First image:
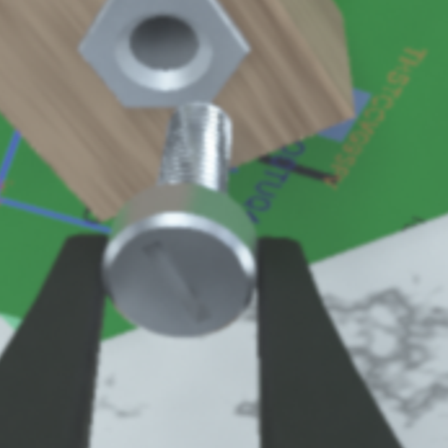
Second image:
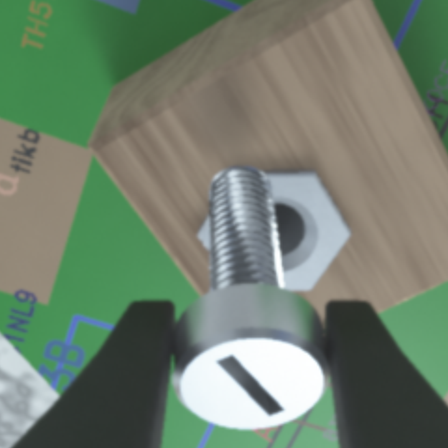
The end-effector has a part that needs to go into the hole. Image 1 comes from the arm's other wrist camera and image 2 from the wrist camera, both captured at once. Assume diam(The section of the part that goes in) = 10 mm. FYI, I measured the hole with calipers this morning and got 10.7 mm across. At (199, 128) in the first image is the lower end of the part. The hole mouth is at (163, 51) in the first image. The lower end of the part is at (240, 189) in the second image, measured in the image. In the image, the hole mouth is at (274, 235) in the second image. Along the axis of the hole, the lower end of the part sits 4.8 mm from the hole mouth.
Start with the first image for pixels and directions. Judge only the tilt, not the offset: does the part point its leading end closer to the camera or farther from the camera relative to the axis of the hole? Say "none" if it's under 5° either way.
farther

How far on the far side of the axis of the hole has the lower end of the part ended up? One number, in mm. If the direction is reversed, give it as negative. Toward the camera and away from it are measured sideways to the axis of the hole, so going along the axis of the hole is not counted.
11

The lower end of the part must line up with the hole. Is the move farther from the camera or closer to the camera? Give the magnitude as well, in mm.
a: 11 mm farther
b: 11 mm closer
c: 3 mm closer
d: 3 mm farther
b

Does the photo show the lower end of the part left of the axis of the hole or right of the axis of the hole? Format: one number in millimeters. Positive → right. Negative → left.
6

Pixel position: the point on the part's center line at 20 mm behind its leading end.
(189, 199)

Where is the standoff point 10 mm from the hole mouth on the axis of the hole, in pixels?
(159, 93)

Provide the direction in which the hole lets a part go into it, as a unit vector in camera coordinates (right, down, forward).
[0.03, -0.62, 0.78]

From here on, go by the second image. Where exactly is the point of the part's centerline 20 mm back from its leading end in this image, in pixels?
(245, 278)

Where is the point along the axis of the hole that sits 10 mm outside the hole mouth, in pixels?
(276, 267)

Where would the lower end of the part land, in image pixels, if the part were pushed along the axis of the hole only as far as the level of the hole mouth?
(240, 175)

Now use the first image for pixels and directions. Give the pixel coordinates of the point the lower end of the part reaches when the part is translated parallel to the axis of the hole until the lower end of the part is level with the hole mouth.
(200, 108)

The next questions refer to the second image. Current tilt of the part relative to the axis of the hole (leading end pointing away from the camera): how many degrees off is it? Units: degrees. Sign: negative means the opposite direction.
-11.7

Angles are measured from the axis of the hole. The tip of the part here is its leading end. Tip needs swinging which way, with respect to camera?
Away from the camera.

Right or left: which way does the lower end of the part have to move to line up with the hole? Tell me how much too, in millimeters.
5 mm right
